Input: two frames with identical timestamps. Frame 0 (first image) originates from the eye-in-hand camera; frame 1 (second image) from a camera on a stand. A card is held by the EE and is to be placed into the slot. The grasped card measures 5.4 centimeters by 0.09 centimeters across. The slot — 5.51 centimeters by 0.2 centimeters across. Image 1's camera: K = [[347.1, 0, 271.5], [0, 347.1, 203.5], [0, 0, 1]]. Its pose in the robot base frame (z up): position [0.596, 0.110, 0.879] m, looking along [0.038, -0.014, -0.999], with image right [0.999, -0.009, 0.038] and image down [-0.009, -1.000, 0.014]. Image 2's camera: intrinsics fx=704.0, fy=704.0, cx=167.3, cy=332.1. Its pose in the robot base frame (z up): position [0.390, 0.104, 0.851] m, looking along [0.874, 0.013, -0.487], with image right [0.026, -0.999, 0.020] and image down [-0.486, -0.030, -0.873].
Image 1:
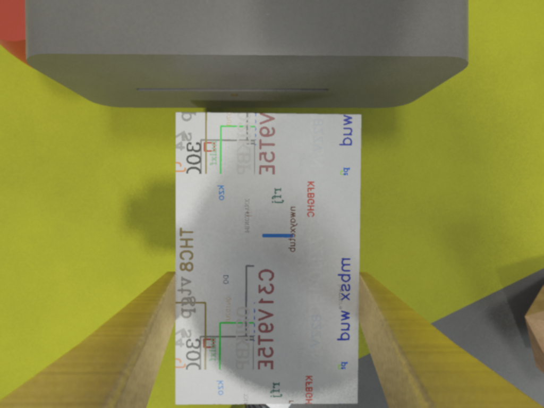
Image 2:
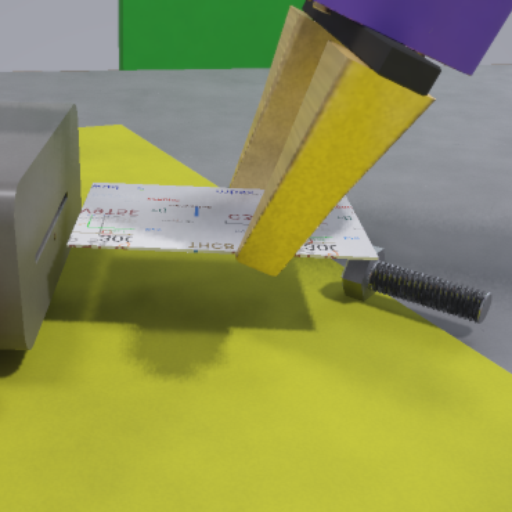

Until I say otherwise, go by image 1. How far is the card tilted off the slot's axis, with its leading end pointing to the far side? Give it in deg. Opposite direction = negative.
-1

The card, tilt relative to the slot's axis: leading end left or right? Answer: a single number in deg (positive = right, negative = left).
1

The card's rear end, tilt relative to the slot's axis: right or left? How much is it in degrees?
1° left

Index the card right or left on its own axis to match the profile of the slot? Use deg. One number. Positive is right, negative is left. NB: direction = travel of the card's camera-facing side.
1
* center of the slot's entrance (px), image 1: [233, 89]
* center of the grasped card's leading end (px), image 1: [269, 113]
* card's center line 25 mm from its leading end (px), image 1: [268, 198]
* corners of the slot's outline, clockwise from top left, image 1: [137, 88], [326, 89], [325, 91], [140, 90]
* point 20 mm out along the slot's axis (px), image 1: [234, 158]
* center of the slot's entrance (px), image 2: [53, 223]
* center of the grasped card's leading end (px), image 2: [81, 211]
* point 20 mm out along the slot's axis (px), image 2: [120, 225]
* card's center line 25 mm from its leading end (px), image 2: [161, 214]
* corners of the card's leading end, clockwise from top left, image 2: [92, 183], [92, 186], [67, 245], [67, 242]
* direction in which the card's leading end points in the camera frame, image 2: [-1.00, -0.05, 0.02]
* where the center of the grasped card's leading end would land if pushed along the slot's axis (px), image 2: [58, 210]
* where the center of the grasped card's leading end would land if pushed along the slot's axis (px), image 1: [268, 89]
